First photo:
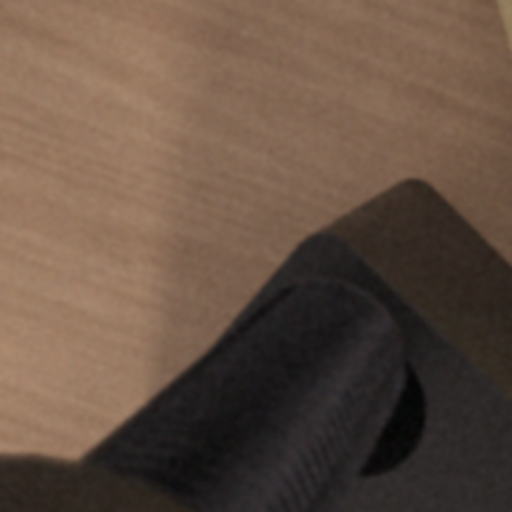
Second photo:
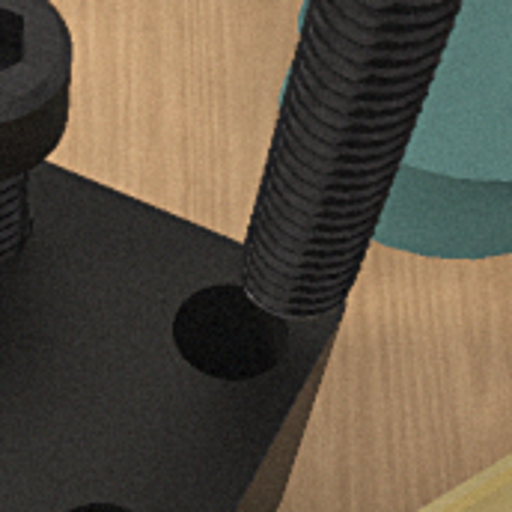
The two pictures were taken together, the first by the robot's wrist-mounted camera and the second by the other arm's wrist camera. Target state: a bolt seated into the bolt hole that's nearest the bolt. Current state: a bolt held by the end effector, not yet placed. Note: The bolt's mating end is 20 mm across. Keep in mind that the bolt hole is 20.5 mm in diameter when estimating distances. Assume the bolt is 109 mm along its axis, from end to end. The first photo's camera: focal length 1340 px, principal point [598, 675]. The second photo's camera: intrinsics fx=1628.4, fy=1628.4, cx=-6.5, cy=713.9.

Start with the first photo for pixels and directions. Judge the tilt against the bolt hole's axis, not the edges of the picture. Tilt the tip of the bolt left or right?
Right
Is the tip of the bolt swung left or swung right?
It's swung left.
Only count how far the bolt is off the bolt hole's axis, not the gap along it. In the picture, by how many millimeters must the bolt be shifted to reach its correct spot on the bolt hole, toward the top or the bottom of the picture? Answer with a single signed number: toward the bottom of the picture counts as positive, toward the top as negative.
+9.6 mm
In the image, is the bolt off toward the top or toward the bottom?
Top
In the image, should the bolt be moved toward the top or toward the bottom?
Bottom
